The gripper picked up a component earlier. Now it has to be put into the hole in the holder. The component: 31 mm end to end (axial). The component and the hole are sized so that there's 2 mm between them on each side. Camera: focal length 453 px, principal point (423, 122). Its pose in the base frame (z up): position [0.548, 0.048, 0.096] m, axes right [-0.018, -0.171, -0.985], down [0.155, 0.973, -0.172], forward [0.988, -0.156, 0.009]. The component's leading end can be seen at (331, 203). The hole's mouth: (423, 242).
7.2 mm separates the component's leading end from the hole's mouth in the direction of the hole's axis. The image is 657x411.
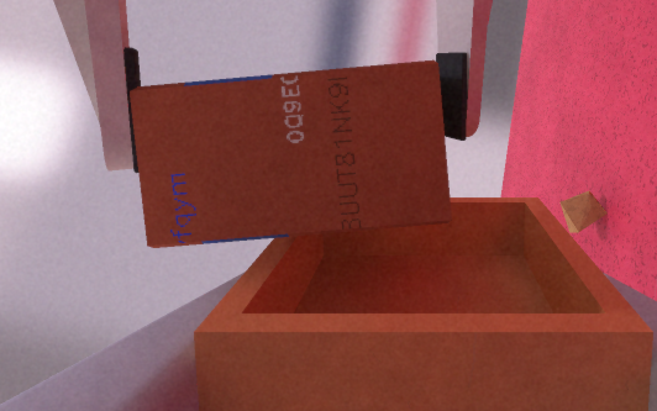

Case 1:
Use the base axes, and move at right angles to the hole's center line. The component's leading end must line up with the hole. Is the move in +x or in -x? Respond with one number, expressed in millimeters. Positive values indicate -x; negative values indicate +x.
8.2

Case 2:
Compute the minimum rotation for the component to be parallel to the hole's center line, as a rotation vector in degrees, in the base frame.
[5, -2, -5]

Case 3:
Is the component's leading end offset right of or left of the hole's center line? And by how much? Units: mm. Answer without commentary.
22.4 mm left

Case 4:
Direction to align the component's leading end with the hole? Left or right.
right

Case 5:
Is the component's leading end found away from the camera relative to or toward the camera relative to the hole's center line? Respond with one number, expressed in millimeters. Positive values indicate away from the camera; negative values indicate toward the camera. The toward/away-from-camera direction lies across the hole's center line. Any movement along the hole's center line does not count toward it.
10.6

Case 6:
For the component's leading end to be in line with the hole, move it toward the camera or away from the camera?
toward

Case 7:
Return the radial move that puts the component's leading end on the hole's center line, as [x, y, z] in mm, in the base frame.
[-8.2, -1.7, -23.4]

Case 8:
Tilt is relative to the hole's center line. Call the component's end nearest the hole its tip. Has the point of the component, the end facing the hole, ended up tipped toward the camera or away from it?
Toward the camera

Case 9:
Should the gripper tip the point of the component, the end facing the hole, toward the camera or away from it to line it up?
Away from it

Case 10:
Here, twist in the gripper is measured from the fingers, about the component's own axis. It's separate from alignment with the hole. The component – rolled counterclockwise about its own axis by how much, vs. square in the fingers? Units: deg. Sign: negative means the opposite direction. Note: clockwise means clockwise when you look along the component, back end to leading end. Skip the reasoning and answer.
-30

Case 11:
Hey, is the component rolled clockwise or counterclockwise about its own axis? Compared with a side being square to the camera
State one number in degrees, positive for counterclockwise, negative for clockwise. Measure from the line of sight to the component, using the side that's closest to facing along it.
-13

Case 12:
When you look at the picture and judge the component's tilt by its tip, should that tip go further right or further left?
The tip should go further left.

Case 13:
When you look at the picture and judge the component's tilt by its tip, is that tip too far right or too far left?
The tip is too far right.

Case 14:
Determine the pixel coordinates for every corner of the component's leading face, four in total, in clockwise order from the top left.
(154, 248), (261, 190), (440, 175), (448, 223)

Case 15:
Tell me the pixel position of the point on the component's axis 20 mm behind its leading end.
(324, 125)

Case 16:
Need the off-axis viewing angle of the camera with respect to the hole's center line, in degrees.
68

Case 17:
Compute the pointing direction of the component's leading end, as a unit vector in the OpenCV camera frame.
[0.09, 1.00, 0.04]

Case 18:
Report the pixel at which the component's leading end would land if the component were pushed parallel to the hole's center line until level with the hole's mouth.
(332, 229)
